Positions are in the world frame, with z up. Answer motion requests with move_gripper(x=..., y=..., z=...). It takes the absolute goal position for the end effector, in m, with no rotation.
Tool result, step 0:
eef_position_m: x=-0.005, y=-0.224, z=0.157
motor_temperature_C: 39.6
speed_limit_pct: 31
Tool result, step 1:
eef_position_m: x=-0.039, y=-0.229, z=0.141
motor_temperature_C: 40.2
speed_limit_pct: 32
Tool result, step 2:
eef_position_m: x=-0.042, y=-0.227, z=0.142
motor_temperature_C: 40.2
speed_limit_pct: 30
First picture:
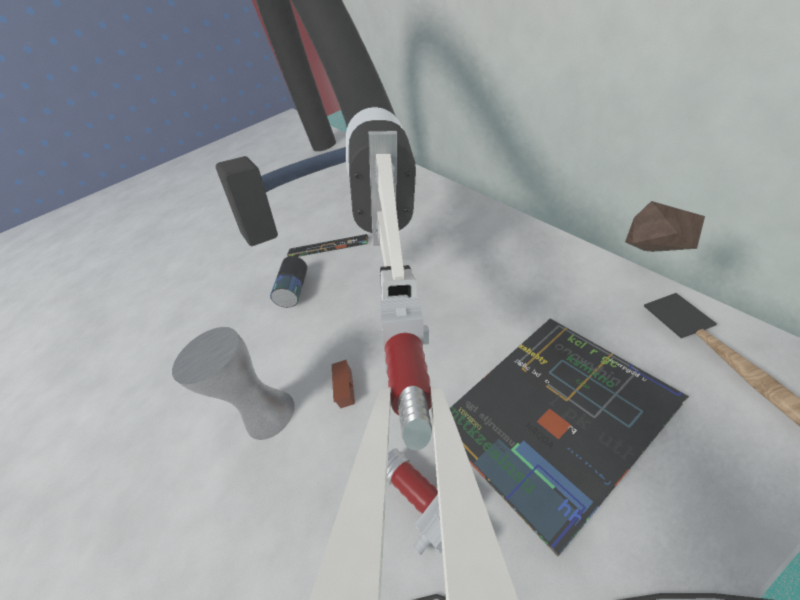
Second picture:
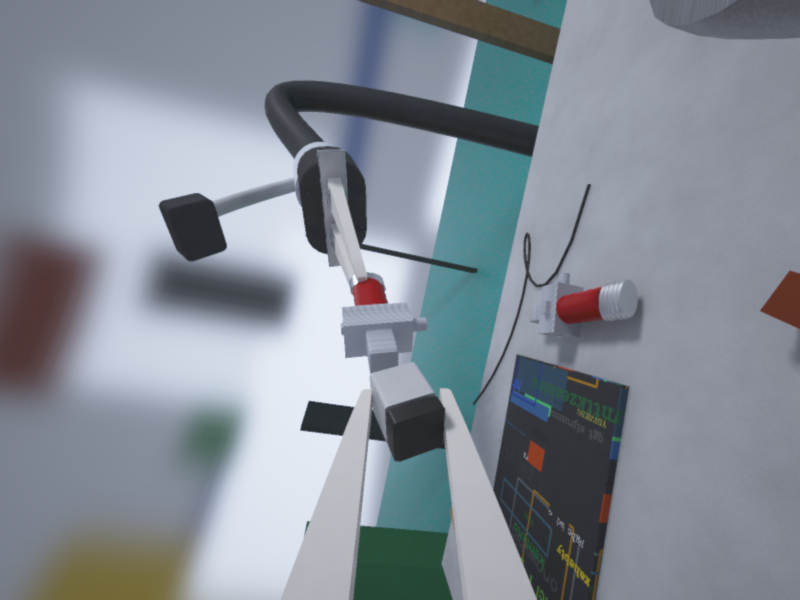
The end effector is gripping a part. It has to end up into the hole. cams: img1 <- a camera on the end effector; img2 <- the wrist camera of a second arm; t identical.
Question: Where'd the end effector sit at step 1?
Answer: x=-0.039, y=-0.229, z=0.141

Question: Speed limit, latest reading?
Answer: 30%

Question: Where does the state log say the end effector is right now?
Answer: x=-0.042, y=-0.227, z=0.142

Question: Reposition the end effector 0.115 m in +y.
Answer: move_gripper(x=-0.042, y=-0.112, z=0.142)
